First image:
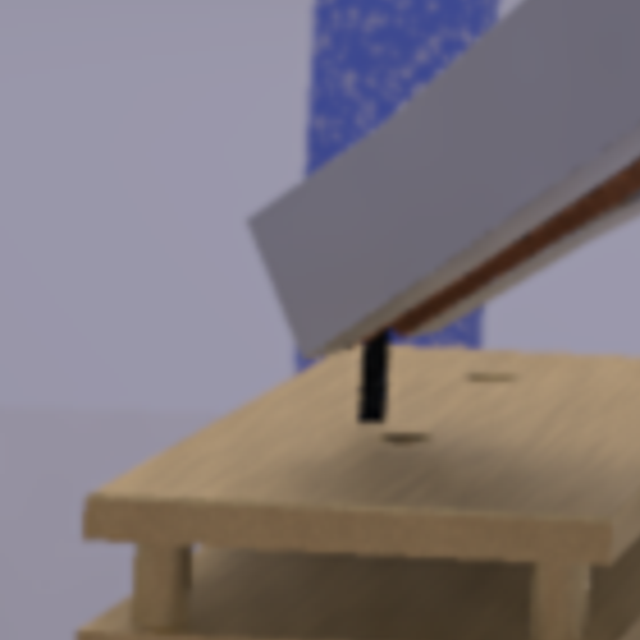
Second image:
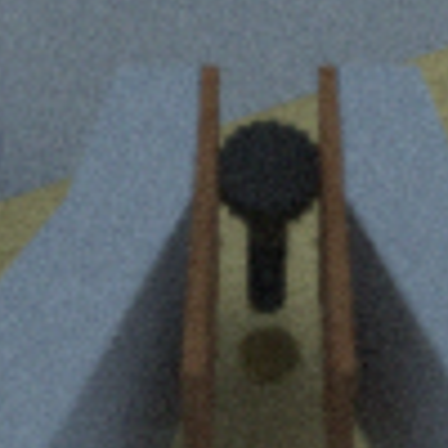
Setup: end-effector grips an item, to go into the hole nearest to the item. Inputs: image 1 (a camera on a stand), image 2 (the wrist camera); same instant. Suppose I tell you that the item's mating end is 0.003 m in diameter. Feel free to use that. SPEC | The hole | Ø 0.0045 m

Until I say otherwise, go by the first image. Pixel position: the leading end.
(371, 420)

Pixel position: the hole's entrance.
(404, 437)

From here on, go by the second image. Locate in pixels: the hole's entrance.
(269, 349)

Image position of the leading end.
(266, 297)

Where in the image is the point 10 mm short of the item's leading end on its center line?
(267, 230)

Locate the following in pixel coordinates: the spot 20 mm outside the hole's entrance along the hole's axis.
(269, 213)

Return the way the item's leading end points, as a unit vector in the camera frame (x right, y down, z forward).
[-0.01, 0.54, 0.84]

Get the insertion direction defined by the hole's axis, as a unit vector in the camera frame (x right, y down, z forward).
[0.00, 0.54, 0.84]

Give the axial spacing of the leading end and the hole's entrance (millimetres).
1.2

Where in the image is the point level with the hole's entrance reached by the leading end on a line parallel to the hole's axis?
(266, 304)

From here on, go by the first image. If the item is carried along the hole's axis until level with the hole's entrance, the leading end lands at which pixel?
(370, 433)

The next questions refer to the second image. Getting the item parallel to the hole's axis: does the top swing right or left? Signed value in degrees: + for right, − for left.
0

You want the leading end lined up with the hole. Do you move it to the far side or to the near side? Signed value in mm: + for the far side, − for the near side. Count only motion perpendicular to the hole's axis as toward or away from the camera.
-3.7

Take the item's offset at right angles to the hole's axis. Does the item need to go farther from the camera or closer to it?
Closer to the camera, by 3.7 mm.

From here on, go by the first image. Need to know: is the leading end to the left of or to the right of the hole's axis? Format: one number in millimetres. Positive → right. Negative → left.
-3.1

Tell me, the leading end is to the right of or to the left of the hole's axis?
Left

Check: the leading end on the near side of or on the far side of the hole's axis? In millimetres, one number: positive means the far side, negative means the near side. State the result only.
2.1

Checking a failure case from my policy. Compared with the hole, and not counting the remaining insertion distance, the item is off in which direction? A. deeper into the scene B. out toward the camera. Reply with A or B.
A
